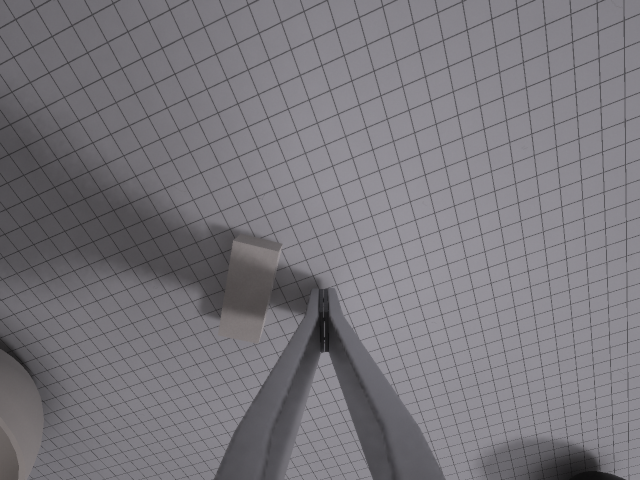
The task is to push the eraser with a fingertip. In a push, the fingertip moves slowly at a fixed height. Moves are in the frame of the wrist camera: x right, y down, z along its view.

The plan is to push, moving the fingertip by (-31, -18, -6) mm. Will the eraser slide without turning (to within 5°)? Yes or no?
No

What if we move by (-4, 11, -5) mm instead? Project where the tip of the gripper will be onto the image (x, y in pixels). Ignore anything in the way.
(314, 333)
